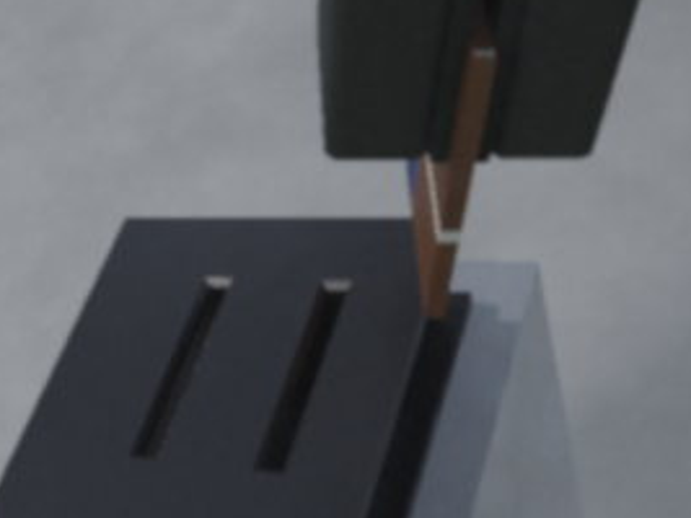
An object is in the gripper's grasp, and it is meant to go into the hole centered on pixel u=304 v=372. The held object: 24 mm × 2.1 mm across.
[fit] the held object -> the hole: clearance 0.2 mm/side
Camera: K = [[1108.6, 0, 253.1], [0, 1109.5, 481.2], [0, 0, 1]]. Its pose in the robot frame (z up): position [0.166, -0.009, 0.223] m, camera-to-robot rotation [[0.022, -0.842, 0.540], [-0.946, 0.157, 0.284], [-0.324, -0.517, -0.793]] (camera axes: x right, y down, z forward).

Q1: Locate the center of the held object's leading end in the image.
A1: (423, 238)
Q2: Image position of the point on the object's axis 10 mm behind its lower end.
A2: (435, 168)
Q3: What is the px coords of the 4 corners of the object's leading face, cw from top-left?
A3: (405, 166), (423, 166), (443, 319), (423, 319)
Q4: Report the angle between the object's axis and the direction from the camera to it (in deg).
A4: 46
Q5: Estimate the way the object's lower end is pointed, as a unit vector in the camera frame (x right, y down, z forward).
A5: [0.00, 0.55, 0.83]
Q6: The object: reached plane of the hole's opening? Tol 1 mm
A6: Yes
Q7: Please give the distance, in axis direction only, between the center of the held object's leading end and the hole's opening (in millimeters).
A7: 0
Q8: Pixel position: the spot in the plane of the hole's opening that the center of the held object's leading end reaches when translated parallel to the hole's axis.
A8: (424, 241)
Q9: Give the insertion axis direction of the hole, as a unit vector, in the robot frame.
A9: [0.00, 0.00, -1.00]
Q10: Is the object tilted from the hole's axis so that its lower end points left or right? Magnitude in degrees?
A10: 18° left
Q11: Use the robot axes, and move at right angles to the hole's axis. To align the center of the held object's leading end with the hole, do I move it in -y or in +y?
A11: +y
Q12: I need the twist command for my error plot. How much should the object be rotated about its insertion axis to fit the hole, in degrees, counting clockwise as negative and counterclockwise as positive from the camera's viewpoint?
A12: -19°
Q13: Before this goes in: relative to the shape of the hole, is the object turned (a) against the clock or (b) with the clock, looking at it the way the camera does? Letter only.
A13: a
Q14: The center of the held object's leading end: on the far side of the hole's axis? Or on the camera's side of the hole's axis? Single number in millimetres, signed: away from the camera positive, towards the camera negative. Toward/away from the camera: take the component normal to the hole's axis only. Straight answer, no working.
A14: +12
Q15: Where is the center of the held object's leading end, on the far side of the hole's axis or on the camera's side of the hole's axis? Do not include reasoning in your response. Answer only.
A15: Far side
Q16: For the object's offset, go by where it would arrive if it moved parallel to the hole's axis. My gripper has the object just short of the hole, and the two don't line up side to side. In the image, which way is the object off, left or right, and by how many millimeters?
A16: Right, 17 mm
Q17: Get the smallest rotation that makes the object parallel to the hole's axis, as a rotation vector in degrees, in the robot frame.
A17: [-19, -1, 0]
